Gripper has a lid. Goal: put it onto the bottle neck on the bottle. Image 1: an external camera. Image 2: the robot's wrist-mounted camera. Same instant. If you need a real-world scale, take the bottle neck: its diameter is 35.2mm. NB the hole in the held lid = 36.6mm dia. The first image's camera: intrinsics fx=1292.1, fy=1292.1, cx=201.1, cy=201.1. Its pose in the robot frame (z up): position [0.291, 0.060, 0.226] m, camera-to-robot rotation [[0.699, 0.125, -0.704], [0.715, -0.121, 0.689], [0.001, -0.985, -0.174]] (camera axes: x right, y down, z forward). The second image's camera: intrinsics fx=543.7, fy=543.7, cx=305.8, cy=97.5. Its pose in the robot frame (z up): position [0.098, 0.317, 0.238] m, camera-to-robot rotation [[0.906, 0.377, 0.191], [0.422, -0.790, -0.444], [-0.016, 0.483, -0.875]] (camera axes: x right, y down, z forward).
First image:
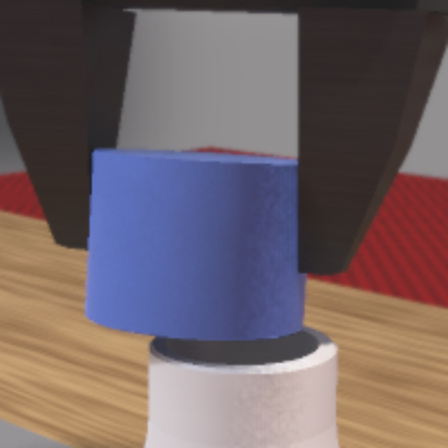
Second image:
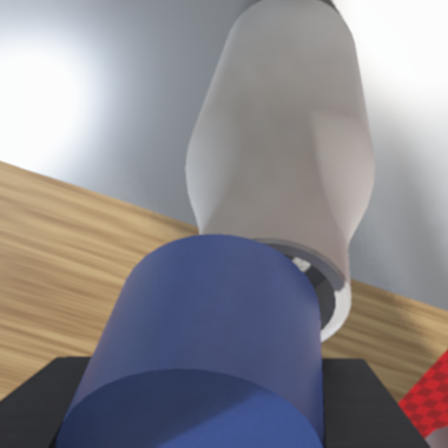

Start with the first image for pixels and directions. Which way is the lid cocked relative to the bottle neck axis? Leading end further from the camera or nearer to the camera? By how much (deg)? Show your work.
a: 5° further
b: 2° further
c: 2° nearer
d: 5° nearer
If it were straight, the lid would be seen about 75° from end-on
It's seen about 80° from end-on
Its tail end leans 80 - 75 = 5° further from the camera, so its leading end points nearer to the camera
Final answer: d
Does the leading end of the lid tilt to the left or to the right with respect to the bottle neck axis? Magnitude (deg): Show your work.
Leading end at (194, 320)
30 mm back along its center line: (203, 161)
If it were straight, that would be at (194, 162)
The difference has a component of 9.1 px to the right
At about 5.38 px/mm, that's 9.1 / 5.38 = 1.7 mm
Its tail end leans asin(1.7 / 30) = 3° that way, so its leading end points to the left
Final answer: 3° left
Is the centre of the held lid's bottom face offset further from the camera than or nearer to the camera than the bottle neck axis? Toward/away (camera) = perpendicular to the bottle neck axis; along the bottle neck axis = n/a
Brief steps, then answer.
The first image: leading end at (194, 320), bottle neck at (242, 342)
The second image: leading end at (220, 315), bottle neck at (268, 302)
Let g be the gap along the axis, d the offset away from the first image's camera, and s the offset to the right in the first image
s ≈ -9.1 mm
In the first image it looks 4.0 mm out along the axis: 0.96 g + 0.28 d + 0.01 s = 4.0
In the second image it looks 3.3 mm out along the axis: 0.76 g - 0.58 d - 0.28 s = 3.3
Solving: g = 3.4 mm, d = 3.1 mm
Final answer: Further
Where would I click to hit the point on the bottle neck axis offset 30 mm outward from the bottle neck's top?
(243, 183)
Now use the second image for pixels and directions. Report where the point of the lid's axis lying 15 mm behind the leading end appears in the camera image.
(208, 377)
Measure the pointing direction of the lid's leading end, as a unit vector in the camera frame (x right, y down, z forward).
[0.00, -0.38, 0.92]
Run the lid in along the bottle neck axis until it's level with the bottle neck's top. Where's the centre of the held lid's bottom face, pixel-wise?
(222, 302)
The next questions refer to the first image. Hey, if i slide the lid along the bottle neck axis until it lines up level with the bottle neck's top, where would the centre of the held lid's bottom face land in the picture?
(194, 337)
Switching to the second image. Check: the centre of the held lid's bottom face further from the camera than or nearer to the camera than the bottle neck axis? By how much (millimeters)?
1.6 mm further
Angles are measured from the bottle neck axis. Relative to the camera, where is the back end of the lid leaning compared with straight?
Toward the camera
